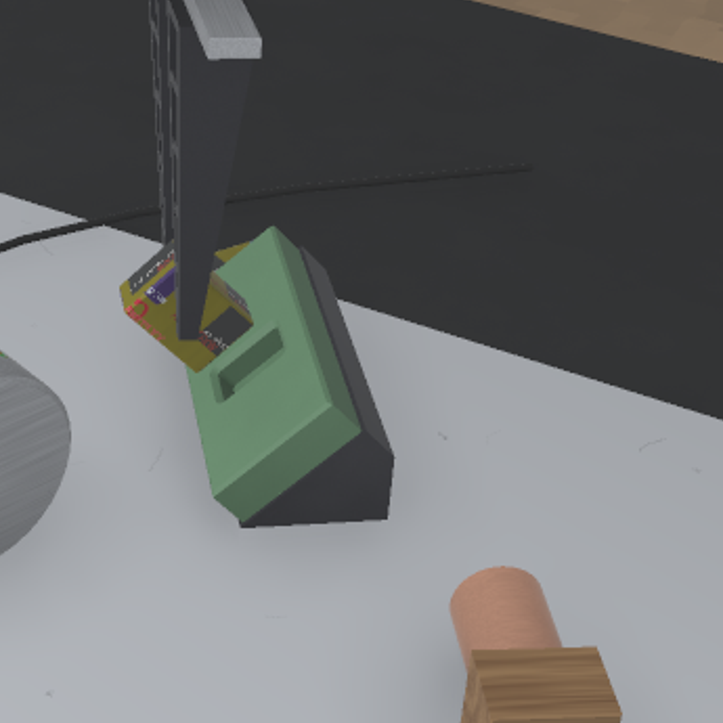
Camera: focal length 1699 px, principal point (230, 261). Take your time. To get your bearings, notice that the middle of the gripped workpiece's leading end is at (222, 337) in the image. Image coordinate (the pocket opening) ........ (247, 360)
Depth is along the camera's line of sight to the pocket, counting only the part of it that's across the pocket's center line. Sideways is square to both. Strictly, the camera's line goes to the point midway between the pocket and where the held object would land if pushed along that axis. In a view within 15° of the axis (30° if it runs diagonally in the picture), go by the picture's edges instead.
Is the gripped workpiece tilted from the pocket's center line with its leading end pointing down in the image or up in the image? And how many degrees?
Up, 1 degree

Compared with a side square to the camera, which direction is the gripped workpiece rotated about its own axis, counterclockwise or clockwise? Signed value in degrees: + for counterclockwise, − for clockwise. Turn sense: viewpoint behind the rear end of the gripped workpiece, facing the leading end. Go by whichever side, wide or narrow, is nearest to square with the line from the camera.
-17

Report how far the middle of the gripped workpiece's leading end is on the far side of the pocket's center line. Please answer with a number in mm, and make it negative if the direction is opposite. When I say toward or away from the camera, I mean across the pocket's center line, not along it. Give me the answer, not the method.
0

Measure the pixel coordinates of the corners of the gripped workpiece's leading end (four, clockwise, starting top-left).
(192, 348), (244, 302), (253, 326), (199, 372)

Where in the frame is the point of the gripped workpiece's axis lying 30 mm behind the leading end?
(160, 283)

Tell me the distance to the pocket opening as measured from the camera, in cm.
56.2 cm

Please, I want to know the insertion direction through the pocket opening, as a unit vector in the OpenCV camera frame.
[0.65, 0.61, 0.46]

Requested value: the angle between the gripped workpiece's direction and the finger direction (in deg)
45 degrees

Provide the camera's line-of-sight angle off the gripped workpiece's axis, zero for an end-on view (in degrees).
61 degrees

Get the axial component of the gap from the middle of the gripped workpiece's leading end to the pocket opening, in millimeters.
13 mm

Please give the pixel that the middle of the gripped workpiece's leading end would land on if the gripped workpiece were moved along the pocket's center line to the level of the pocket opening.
(247, 360)

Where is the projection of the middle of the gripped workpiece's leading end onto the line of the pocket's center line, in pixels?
(221, 337)
